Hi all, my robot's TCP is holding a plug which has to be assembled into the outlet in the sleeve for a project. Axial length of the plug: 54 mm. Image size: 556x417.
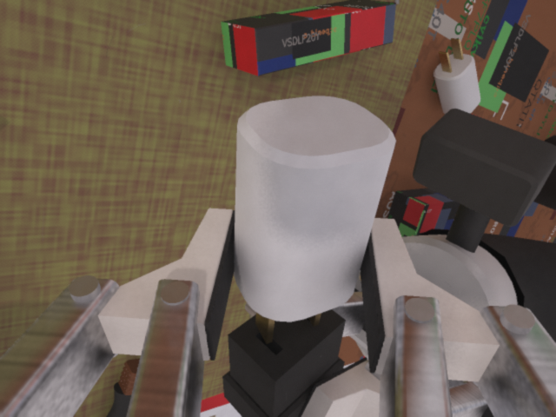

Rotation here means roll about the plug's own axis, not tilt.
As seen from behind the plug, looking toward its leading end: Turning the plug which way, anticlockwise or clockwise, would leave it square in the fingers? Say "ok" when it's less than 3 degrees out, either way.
clockwise
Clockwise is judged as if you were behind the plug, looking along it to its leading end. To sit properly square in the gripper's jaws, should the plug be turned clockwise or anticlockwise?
clockwise
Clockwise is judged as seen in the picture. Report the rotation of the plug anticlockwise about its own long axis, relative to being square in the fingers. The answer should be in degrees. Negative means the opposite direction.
+31
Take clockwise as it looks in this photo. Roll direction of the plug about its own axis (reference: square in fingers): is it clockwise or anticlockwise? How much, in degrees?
anticlockwise, 31 degrees
